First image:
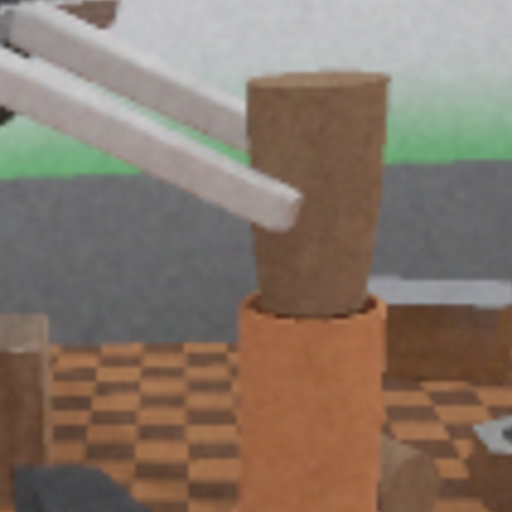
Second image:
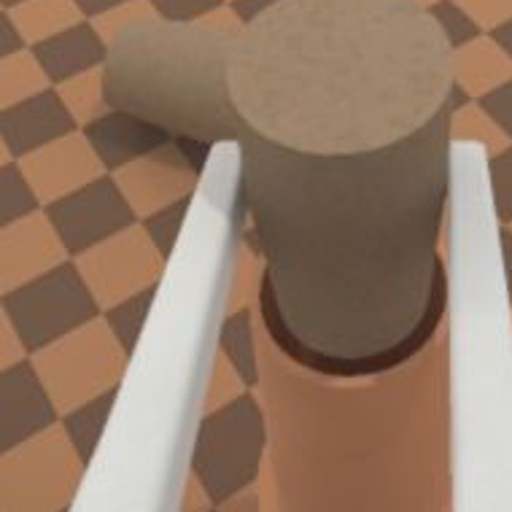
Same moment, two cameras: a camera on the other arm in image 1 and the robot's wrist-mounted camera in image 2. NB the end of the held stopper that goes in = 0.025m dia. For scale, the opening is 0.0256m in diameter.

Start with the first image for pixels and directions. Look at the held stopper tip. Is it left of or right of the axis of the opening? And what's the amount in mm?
0 mm
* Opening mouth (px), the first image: [311, 303]
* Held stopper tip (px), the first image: [311, 302]
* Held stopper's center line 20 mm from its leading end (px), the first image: [314, 203]
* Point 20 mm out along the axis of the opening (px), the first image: [314, 204]
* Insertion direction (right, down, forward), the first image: [0.06, 0.94, 0.34]
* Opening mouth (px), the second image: [353, 287]
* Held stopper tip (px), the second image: [353, 287]
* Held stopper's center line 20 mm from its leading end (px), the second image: [348, 192]
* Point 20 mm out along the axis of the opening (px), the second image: [348, 193]
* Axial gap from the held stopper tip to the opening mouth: 0 mm
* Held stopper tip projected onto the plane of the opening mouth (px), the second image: [353, 287]
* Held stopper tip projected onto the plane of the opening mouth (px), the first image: [311, 303]
